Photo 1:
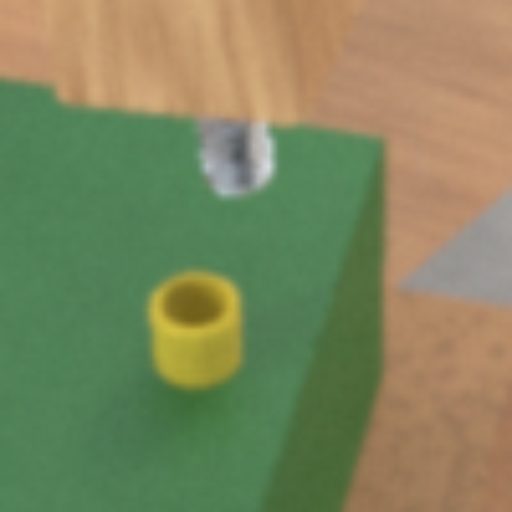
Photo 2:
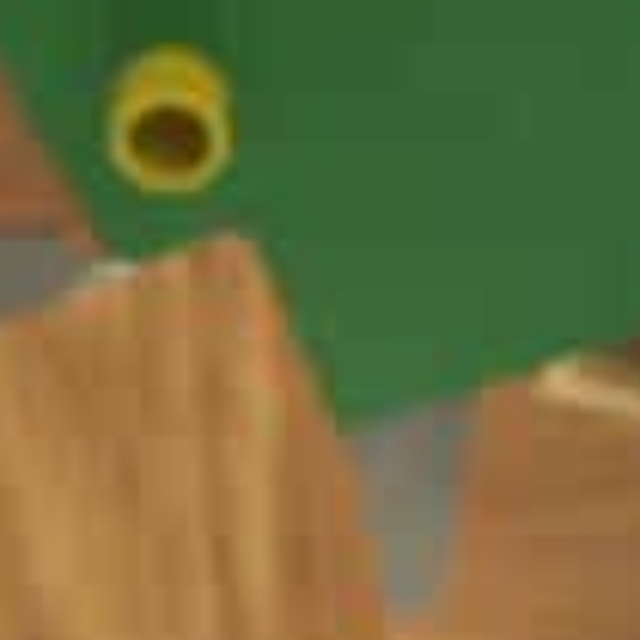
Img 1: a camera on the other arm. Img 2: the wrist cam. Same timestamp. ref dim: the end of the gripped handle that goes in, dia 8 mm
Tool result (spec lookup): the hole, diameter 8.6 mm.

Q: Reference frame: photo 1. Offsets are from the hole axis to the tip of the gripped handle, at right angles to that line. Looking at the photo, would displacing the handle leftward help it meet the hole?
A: Yes
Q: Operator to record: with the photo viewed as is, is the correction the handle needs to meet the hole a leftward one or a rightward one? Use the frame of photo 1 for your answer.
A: Leftward
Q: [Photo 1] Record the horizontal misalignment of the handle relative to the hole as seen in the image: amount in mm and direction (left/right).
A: 6 mm right
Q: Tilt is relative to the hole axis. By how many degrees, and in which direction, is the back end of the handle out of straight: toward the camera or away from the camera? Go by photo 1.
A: 4°, away from the camera
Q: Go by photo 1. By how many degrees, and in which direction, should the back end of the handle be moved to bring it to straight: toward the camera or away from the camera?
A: 4°, toward the camera
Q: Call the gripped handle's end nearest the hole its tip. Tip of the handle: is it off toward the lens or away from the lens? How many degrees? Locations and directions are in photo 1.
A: Toward the lens, 4°
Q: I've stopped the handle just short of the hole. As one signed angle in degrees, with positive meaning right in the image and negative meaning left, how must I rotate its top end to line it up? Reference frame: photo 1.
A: 5°
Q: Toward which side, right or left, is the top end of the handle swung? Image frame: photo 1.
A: left
